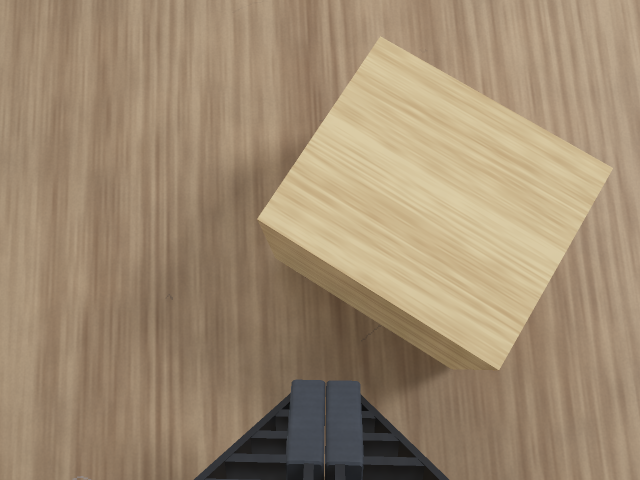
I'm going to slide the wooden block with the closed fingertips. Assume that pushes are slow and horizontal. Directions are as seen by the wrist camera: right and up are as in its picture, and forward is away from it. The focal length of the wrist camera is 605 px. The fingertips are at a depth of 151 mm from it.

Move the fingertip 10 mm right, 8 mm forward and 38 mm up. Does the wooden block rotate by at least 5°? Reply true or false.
true

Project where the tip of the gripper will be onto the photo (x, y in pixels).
(363, 241)

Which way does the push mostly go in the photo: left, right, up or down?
up

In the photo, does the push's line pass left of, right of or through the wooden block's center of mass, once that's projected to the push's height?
Left of it

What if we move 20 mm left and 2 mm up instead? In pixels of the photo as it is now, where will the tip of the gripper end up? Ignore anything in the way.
(245, 385)

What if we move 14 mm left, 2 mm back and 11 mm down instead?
(267, 440)

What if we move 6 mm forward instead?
(325, 386)
